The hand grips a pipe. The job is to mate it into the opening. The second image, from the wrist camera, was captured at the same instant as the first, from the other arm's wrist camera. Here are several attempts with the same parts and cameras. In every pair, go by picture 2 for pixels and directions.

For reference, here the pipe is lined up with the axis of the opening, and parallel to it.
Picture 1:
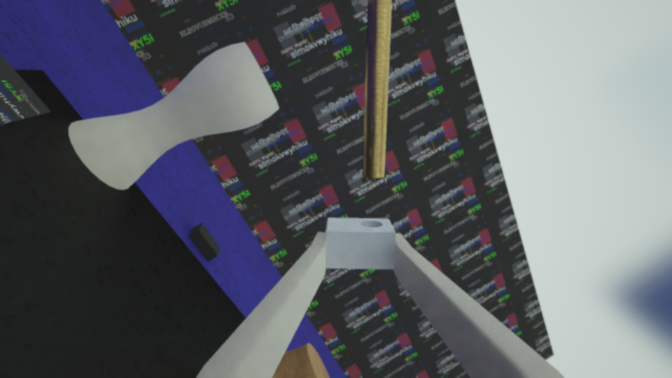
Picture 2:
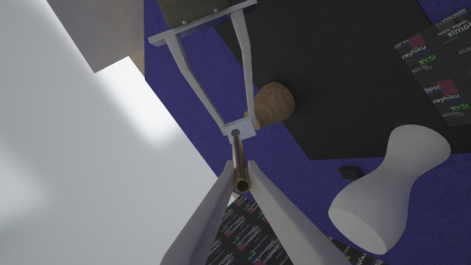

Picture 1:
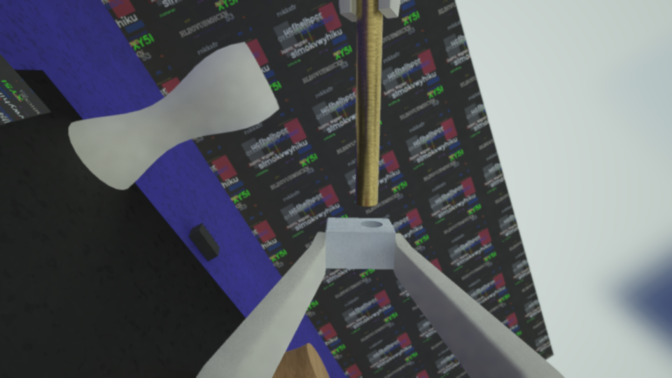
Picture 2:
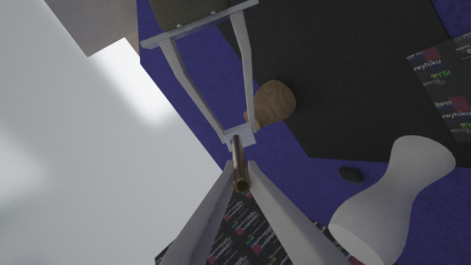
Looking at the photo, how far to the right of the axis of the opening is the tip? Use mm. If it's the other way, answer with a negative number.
1.8

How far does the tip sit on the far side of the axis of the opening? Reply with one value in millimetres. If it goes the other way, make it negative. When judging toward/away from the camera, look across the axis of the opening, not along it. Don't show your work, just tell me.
-7.8

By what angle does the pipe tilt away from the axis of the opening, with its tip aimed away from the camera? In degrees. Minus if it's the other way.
5
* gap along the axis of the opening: 12.4 mm

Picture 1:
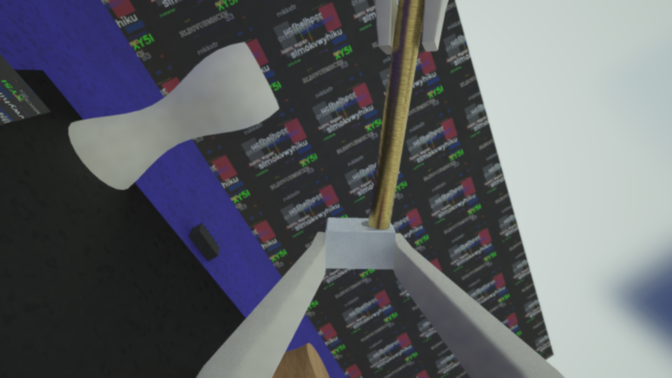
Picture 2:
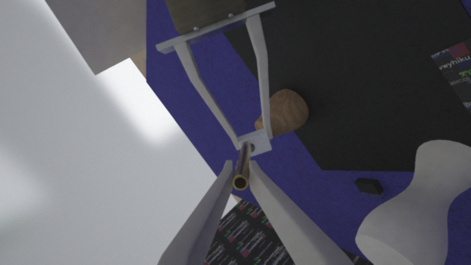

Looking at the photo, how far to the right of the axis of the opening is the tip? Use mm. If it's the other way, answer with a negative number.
-3.2

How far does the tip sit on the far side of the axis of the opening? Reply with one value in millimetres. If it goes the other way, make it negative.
-3.8

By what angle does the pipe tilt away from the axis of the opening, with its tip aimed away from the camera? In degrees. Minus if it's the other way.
7
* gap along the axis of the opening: 0.9 mm
